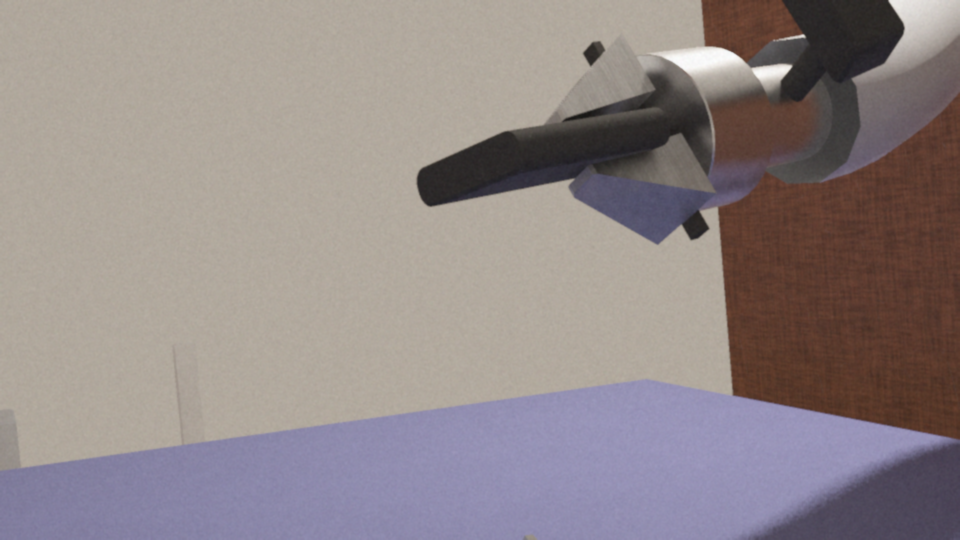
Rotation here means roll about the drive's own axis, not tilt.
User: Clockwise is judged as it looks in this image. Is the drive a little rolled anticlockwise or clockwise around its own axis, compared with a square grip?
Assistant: Clockwise
